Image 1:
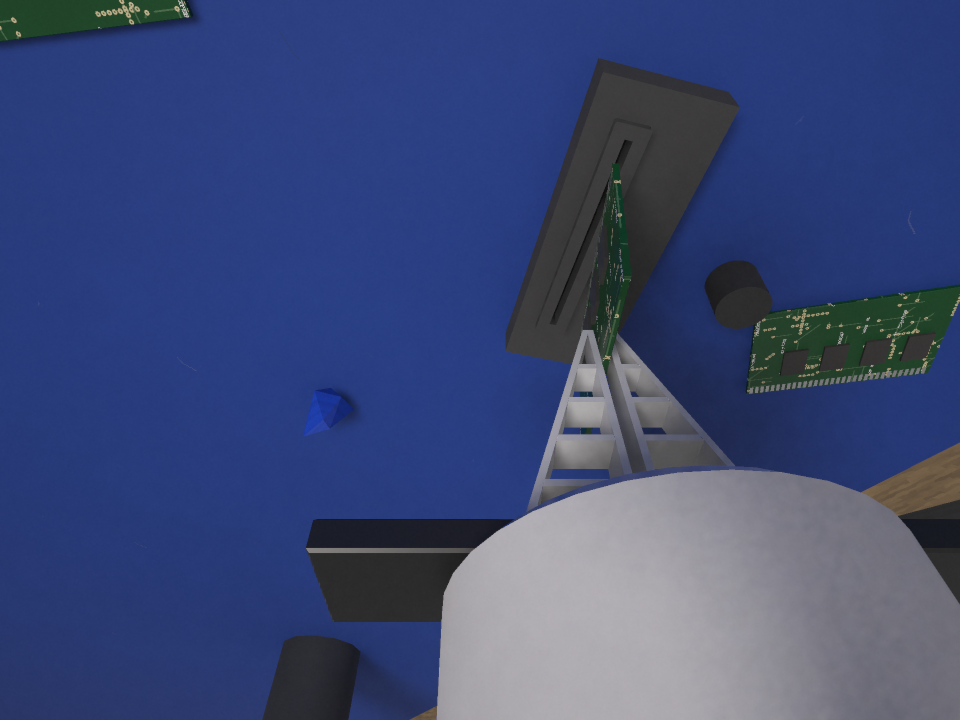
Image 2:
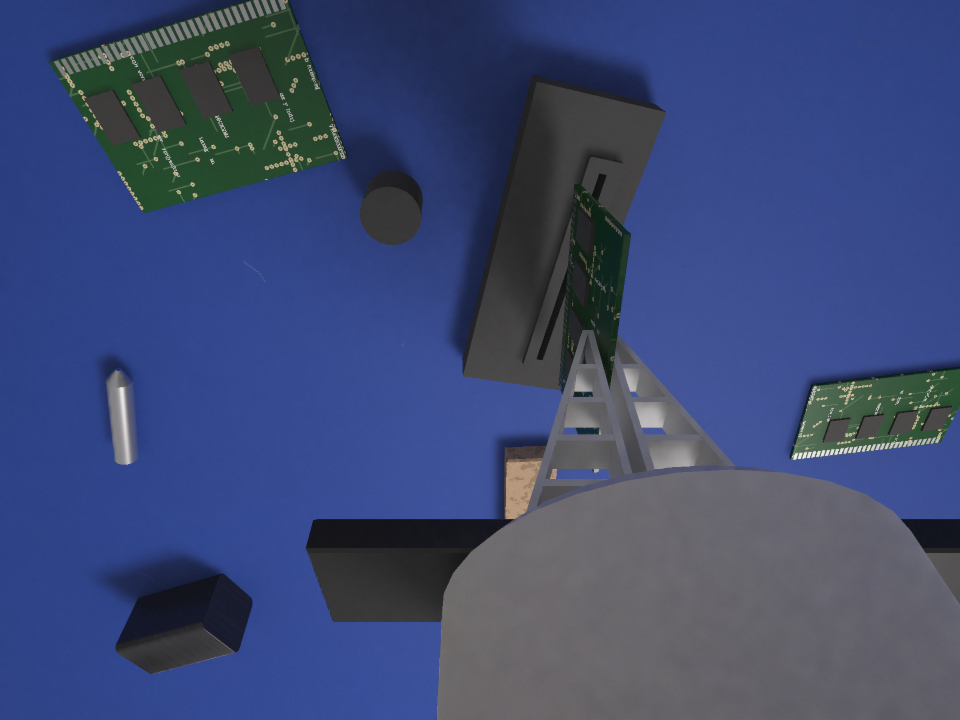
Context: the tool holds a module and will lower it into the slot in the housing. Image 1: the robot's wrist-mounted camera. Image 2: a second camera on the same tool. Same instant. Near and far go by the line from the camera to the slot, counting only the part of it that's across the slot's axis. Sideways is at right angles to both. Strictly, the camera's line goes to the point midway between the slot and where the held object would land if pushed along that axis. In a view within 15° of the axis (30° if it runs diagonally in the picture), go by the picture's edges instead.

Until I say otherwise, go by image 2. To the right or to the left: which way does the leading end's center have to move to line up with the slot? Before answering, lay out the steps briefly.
Leading end at (568, 294), slot at (567, 276)
Gap along the axis ≈ 11.3 mm
Pushed straight in, it lands at (561, 276)
Its miss has a component of 5.8 px to the left
Scale that way ≈ 3.2 px/mm
Offset = 5.8 / 3.2 = 1.8 mm
Answer: right
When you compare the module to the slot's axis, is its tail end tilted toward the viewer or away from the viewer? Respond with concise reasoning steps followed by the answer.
Leading end at (568, 294)
30 mm back along its center line: (595, 342)
If it were straight, that would be at (588, 351)
The difference has a component of 5.2 px toward the viewer
At about 3.1 px/mm, that's 5.2 / 3.1 = 1.7 mm
Its tail end leans asin(1.7 / 30) = 3° that way, so its leading end points away from the viewer
Answer: toward
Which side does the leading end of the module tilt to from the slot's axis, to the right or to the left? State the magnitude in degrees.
left, 5°
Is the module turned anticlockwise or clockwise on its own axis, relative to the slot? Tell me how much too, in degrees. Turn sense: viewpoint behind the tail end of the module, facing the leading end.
anticlockwise, 12°
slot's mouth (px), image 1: (585, 244)
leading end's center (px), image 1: (595, 266)
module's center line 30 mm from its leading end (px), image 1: (599, 342)
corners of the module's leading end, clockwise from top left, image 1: (611, 167), (617, 167), (584, 340), (579, 340)
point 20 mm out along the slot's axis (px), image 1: (591, 284)
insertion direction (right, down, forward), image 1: [0.05, -0.70, 0.71]
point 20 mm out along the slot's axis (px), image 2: (580, 308)
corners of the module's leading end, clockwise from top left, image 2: (573, 188), (579, 188), (563, 381), (558, 381)
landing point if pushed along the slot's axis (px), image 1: (592, 245)
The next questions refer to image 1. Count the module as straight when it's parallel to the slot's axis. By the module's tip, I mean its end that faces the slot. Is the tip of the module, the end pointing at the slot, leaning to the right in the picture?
Yes
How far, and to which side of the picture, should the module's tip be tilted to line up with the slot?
4° to the left
